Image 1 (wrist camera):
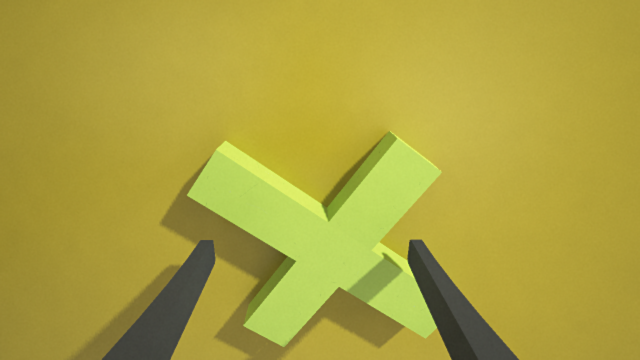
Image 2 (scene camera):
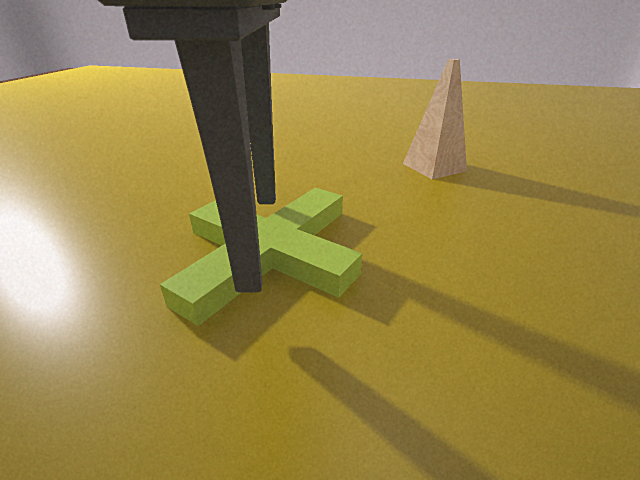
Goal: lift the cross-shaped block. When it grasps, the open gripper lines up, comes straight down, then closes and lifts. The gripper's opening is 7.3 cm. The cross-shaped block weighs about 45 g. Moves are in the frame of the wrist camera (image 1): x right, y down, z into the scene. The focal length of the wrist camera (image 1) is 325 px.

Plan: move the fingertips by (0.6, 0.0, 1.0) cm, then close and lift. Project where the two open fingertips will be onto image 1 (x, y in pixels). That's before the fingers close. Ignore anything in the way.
(237, 245) and (417, 244)

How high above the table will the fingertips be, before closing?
0.5 cm

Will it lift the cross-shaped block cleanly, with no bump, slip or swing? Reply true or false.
true
